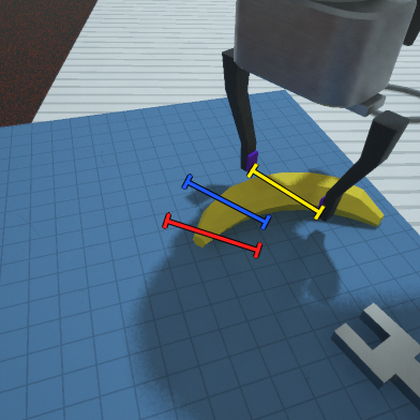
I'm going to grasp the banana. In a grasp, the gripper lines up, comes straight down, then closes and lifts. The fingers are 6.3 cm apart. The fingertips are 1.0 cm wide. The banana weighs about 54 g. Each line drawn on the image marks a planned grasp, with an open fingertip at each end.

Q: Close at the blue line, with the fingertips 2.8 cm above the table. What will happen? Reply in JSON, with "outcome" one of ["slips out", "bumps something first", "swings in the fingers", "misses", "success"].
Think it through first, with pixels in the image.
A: Open fingertips: (187, 181) and (265, 222)
Way in: clear.
Between the pads: nothing. They close 0.7 cm short of it.
Answer: {"outcome": "misses"}
